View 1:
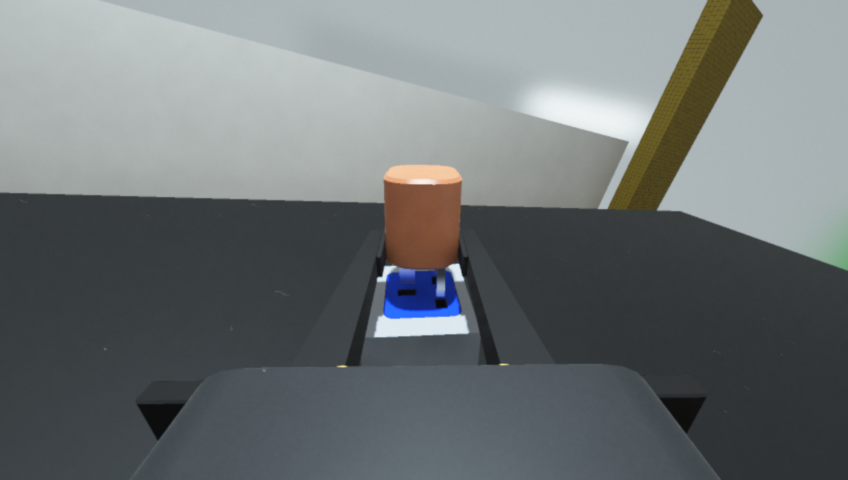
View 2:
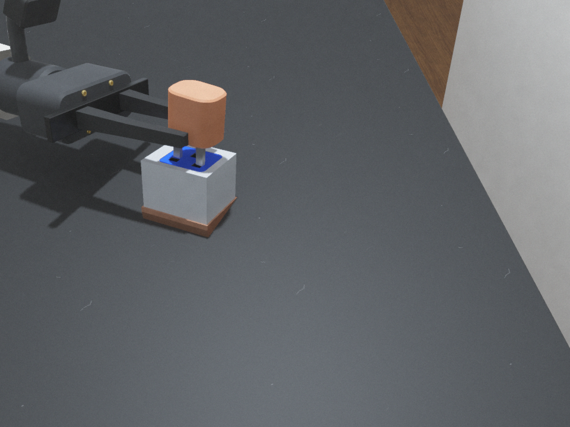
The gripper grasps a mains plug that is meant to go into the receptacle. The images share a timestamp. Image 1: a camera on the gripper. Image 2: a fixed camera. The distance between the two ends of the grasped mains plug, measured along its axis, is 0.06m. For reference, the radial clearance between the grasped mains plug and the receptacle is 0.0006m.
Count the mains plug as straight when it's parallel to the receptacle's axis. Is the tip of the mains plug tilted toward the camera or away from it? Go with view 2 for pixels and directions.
away
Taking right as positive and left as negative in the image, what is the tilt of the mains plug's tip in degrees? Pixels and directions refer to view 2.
-2°
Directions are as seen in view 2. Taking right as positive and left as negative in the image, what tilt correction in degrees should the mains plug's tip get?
2°
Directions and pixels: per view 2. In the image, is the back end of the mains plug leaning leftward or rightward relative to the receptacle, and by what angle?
Rightward, 2°
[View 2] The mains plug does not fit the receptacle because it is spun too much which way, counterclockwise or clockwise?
clockwise
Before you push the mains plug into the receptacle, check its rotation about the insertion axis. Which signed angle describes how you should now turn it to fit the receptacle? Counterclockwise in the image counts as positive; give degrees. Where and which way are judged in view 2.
+3°
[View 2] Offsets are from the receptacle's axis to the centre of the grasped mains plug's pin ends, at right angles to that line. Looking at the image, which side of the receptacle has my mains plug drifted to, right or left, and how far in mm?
Right, 3.4 mm
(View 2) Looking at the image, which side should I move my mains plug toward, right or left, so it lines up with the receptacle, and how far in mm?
Left, 3.4 mm
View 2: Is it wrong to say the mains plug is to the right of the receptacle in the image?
No
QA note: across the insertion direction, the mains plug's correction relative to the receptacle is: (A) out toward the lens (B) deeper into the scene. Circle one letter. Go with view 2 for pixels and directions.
B
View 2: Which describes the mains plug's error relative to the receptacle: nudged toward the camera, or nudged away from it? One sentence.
It's nudged toward the camera.
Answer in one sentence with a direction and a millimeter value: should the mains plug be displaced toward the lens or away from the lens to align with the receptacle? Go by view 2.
It should be displaced 2.5 mm away from the lens.
